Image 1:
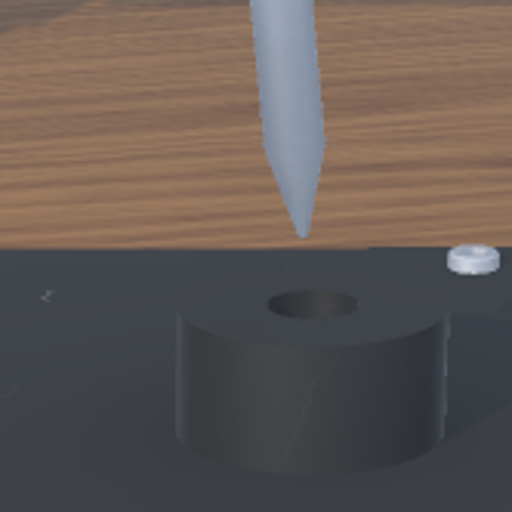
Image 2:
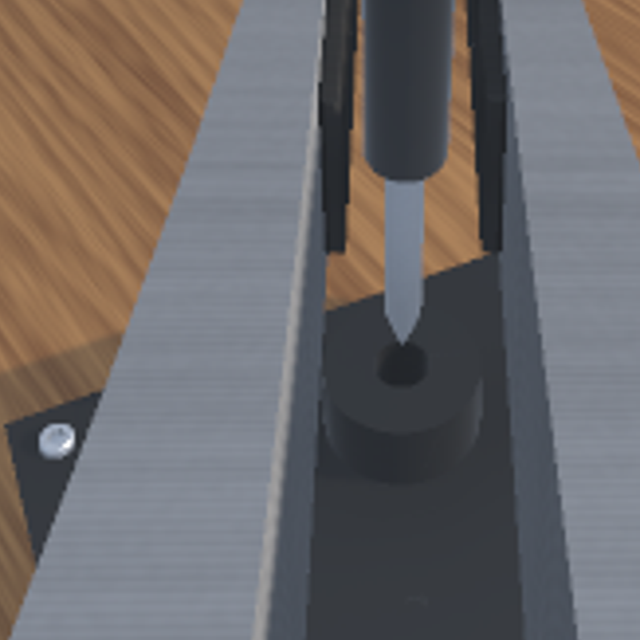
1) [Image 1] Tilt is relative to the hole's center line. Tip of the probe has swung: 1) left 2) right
2
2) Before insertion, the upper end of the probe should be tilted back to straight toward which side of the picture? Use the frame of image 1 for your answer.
Right
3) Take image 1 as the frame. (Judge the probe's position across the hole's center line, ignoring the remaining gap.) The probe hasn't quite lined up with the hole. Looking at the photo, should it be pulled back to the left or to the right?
It should be pulled back to the right.
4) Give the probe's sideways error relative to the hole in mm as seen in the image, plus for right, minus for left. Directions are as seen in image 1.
-0.8 mm
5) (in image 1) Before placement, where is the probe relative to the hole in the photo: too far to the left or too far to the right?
It's too far to the left.
